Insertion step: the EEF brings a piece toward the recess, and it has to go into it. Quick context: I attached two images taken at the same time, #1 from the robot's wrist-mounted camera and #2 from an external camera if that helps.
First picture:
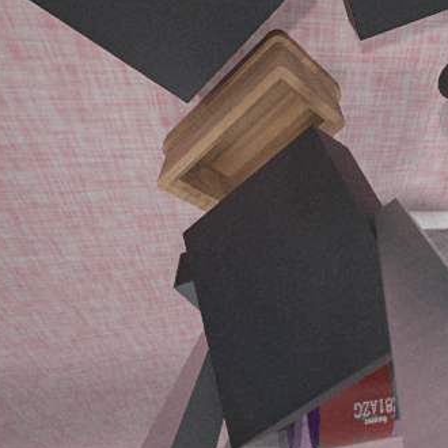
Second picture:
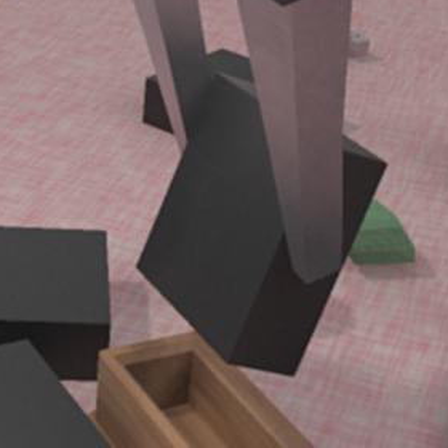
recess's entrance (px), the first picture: [251, 154]
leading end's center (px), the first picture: [267, 188]
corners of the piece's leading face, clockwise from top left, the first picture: [182, 232], [311, 123], [347, 146], [231, 239]
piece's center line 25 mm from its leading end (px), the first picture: [299, 269]
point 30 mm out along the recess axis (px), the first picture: [248, 224]
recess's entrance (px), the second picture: [207, 405]
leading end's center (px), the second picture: [210, 320]
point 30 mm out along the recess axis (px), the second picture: [218, 291]
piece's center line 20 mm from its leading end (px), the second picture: [244, 241]
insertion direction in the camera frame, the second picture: [-0.05, 0.93, 0.37]
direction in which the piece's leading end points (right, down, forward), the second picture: [-0.36, 0.92, 0.17]
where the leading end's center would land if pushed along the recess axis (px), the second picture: [203, 392]
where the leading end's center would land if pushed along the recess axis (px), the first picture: [266, 147]
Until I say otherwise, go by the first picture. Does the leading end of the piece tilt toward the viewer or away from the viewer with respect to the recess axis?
toward
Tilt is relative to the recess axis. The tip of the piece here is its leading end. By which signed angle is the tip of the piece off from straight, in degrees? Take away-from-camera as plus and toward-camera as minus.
-13°
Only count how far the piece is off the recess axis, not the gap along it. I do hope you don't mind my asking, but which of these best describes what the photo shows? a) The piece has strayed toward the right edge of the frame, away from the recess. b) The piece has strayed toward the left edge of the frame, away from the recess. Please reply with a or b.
a
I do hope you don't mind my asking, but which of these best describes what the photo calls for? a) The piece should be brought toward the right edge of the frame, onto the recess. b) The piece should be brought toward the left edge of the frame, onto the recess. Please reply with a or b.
b
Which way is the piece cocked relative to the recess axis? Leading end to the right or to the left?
left
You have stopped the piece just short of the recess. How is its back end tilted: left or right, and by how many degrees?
Right, 17°
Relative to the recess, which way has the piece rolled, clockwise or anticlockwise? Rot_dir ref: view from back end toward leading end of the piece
clockwise
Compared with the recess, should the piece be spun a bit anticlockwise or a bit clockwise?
anticlockwise
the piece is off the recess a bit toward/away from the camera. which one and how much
toward, 2.7 mm
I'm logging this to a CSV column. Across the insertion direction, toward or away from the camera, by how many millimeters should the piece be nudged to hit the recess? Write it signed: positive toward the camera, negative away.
-2.7
